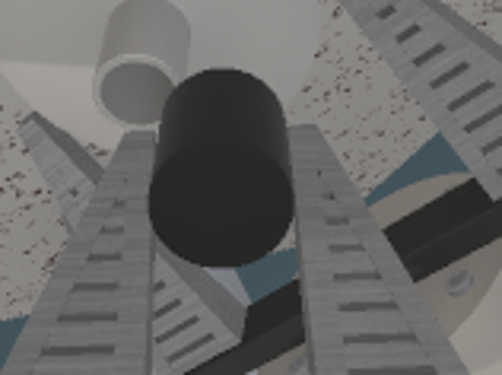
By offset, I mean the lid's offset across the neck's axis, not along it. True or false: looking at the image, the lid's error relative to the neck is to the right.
True

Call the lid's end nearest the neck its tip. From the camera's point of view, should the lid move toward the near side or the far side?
Toward the near side.

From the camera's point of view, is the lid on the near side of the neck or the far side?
The far side.

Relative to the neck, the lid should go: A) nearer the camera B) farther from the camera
A

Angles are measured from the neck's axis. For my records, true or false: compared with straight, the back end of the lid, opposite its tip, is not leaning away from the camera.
True

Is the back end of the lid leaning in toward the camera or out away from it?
toward
